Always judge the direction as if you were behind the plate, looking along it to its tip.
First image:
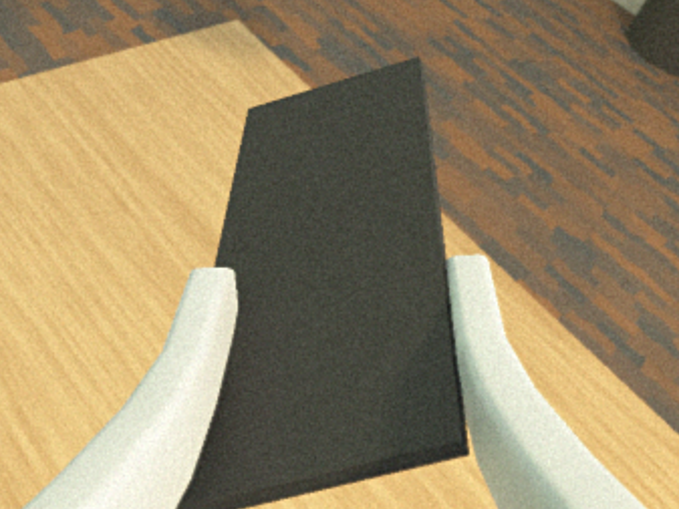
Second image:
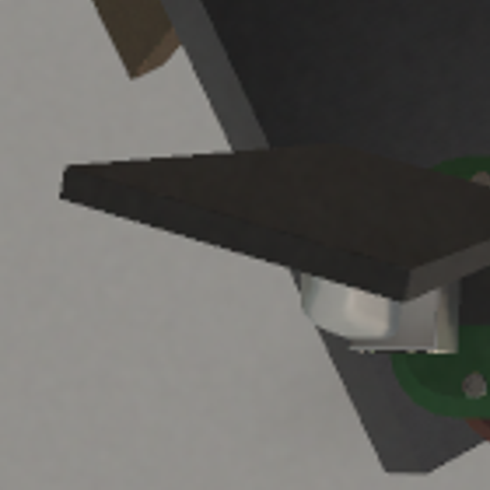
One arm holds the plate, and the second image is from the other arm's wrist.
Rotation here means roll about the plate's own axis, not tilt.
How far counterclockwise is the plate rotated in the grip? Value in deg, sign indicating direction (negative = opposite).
17
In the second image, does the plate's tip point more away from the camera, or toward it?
toward
